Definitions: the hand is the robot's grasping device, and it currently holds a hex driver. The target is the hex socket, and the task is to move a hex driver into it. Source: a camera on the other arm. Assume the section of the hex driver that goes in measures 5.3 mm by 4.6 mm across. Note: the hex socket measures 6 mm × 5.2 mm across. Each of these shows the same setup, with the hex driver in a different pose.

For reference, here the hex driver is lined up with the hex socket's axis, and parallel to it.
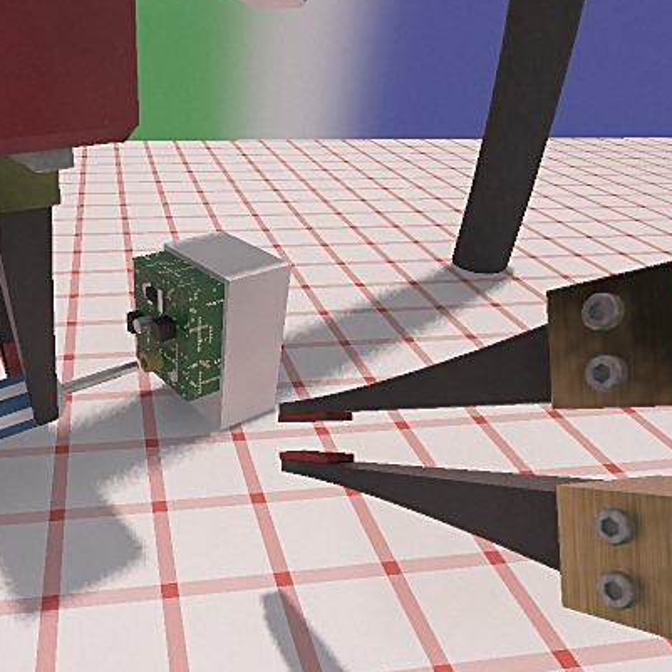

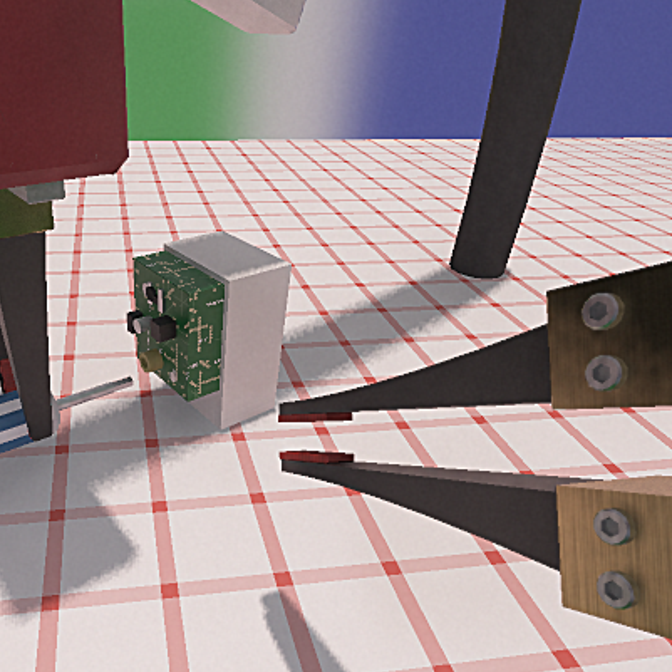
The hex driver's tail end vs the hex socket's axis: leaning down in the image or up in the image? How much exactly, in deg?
0 degrees

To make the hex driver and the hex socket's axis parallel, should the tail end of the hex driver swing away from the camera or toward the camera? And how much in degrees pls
0 degrees

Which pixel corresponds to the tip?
[131, 380]

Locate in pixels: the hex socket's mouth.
[144, 363]
